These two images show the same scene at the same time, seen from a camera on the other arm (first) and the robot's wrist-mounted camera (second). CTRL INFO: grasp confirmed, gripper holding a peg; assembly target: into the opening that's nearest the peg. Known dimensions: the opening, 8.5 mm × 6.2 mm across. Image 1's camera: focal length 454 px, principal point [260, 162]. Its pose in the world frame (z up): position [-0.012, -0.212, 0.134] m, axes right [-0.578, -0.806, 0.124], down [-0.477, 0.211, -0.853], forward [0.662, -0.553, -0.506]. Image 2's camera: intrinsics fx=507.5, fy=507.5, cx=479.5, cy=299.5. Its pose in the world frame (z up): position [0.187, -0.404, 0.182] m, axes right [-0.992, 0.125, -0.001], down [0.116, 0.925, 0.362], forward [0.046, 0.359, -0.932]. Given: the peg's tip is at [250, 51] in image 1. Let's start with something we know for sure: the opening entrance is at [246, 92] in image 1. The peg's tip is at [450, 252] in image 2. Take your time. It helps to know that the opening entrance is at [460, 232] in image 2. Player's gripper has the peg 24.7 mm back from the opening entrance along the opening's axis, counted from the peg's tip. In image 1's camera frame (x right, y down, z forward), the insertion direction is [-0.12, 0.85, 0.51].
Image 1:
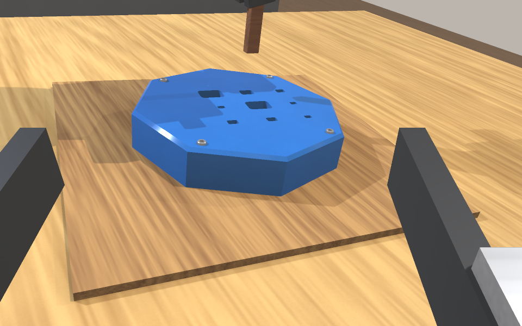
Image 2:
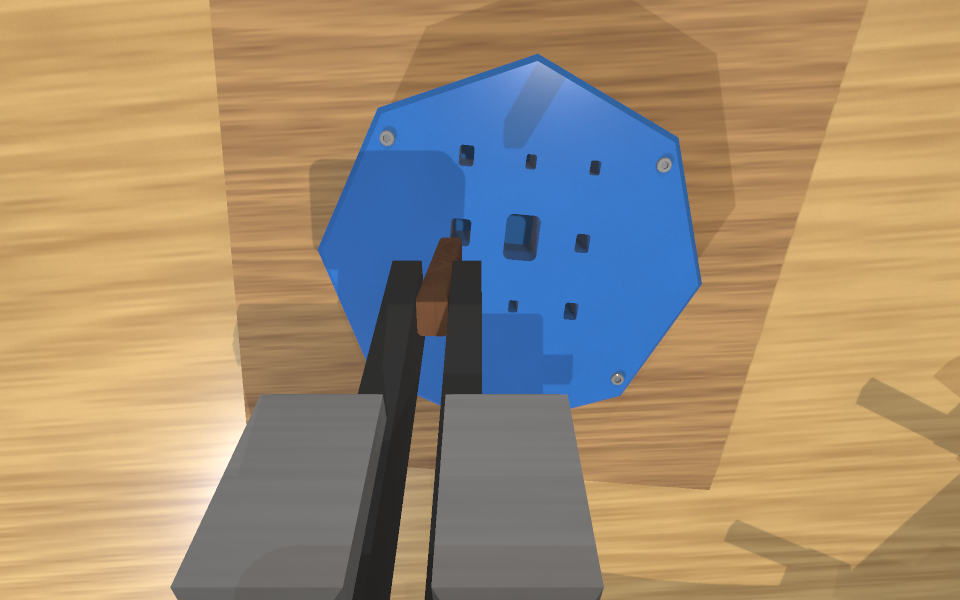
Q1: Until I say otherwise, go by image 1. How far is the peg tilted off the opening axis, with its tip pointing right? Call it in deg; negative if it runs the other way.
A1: 0
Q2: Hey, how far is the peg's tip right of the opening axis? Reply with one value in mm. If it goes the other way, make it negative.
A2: -0.3
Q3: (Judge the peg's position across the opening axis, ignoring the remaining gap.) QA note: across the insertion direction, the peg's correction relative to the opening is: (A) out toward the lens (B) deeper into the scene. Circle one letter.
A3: A
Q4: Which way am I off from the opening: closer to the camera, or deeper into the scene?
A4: Deeper into the scene.
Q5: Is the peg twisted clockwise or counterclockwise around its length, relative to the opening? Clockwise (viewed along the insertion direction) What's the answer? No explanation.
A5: counterclockwise
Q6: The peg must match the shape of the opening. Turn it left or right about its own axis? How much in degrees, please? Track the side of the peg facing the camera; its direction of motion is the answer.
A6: left, 5 degrees
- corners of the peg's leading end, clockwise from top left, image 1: [242, 50], [254, 50], [259, 53], [247, 53]
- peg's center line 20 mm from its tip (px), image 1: [254, 17]
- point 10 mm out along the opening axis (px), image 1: [248, 76]
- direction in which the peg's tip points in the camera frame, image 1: [-0.12, 0.87, 0.49]
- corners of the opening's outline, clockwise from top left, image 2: [451, 217], [471, 219], [469, 246], [449, 244]
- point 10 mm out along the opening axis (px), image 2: [459, 240]
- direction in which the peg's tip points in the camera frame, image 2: [0.02, -0.36, 0.93]
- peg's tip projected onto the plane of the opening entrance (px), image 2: [455, 230]
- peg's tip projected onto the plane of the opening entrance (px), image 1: [246, 91]
